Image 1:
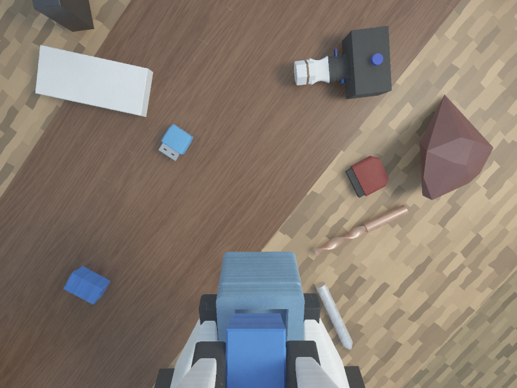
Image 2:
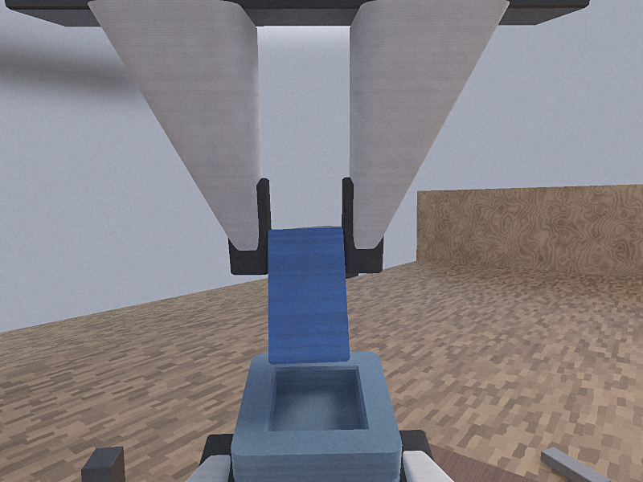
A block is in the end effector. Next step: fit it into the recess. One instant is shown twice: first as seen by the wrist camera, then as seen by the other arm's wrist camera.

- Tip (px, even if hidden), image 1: x=257, y=337
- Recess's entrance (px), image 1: x=260, y=330
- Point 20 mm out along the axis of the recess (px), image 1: x=261, y=370
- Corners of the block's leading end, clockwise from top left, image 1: x=236, y=314, x=278, y=314, x=279, y=360, x=235, y=360
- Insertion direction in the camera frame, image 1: [-0.01, -0.38, 0.92]
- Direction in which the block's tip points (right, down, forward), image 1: [0.01, 0.20, 0.98]
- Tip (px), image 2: x=310, y=362
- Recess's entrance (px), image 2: x=316, y=394
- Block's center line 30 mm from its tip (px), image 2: x=306, y=251
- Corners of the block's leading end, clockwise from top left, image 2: x=271, y=364, x=278, y=362, x=342, y=360, x=347, y=361
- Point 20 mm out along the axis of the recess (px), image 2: x=315, y=326
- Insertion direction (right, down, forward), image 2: [0.01, 0.95, 0.32]
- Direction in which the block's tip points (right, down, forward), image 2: [0.04, 0.96, -0.26]
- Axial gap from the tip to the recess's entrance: 7.3 mm
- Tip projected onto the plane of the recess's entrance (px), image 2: x=310, y=385
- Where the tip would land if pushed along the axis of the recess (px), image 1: x=257, y=324
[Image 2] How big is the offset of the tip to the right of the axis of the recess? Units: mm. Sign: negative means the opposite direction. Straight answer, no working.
-1.4
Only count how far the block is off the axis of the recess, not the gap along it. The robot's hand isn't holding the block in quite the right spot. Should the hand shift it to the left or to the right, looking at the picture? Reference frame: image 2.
It should shift it to the right.
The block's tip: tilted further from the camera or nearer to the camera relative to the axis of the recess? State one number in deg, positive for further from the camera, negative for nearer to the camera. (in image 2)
-34
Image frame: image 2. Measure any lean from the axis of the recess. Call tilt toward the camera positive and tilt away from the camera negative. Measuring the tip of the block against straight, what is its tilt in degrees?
+34°
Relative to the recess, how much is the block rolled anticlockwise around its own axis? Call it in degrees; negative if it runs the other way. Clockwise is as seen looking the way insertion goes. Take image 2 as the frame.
0
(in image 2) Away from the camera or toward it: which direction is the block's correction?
Toward the camera.
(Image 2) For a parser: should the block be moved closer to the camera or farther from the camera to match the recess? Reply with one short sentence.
It should be moved closer to the camera.
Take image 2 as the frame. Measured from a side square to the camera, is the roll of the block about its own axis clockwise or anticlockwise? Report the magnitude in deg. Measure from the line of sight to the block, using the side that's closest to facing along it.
Clockwise, 1 deg
